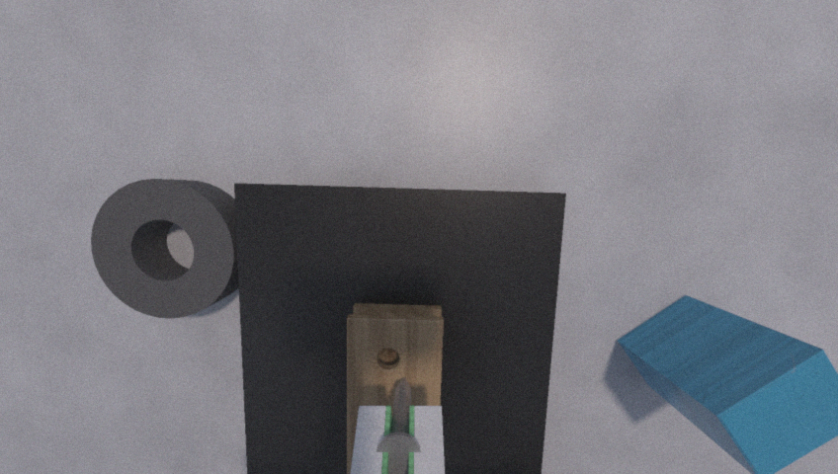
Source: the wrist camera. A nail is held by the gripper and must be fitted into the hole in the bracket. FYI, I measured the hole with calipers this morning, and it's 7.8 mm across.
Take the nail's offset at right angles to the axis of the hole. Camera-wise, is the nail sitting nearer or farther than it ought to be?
farther
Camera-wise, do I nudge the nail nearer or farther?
nearer
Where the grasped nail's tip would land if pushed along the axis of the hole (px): [404, 377]
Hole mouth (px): [388, 359]
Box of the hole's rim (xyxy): [376, 348, 399, 370]
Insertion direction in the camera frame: [0.00, -0.14, 0.99]
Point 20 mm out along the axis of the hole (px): [381, 395]
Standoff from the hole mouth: 0.2 mm
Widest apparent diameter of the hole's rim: 23 px
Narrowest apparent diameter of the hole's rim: 22 px
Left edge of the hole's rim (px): [376, 358]
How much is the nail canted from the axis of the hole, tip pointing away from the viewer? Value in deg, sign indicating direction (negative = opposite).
0
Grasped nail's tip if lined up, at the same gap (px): [388, 360]
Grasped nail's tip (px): [404, 378]
